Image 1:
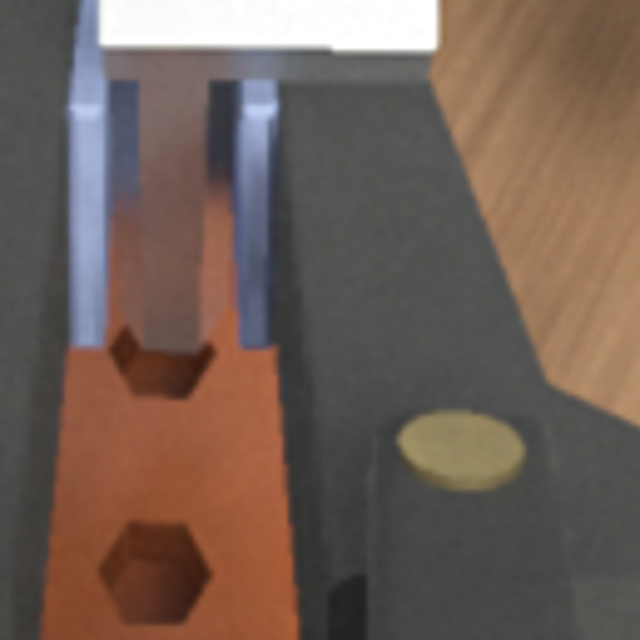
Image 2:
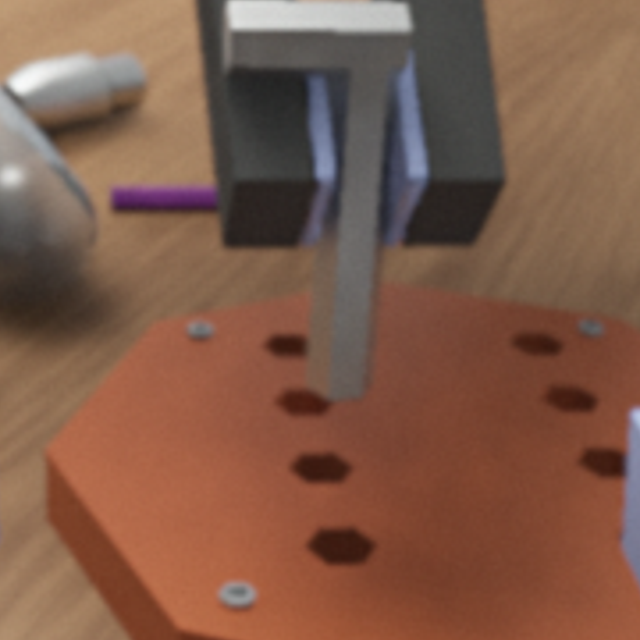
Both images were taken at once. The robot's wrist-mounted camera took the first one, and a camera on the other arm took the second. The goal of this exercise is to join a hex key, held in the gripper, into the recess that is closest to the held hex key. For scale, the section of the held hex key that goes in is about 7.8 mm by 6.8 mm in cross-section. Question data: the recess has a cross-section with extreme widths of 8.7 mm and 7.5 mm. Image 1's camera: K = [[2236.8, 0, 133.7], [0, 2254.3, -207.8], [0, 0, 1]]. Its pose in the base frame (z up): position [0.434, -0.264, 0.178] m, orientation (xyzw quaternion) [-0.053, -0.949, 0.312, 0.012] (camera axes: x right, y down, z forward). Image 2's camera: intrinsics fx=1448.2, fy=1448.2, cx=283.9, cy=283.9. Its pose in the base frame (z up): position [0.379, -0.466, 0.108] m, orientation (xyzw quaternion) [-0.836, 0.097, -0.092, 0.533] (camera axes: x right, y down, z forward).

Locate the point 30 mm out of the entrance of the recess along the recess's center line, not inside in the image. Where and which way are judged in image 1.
(162, 176)

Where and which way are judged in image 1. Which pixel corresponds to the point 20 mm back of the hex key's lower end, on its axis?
(172, 178)

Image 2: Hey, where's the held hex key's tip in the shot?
(339, 388)

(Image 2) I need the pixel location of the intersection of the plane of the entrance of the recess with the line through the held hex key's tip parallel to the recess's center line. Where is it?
(328, 524)

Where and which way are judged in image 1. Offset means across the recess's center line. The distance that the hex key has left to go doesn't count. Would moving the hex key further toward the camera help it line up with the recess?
No

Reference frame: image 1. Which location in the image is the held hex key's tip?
(171, 308)

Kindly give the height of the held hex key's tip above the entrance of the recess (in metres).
0.0185 m

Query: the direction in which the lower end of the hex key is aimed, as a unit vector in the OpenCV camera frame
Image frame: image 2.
[-0.05, 0.91, 0.42]

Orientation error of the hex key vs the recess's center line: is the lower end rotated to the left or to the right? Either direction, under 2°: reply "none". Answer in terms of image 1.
none

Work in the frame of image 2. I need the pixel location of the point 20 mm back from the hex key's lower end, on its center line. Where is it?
(351, 226)

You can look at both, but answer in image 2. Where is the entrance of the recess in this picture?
(341, 545)

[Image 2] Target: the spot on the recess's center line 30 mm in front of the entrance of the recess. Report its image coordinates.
(359, 314)

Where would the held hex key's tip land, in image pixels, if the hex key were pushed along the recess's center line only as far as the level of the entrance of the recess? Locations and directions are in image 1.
(171, 406)

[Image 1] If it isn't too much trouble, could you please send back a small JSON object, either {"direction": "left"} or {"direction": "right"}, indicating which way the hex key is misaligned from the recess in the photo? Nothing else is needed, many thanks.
{"direction": "right"}

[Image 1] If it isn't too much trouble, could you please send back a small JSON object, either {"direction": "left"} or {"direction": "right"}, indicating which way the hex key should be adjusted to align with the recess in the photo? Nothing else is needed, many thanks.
{"direction": "left"}

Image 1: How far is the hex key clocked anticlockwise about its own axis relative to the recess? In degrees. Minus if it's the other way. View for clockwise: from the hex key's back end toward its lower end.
1.4

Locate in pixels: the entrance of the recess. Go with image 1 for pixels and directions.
(162, 352)
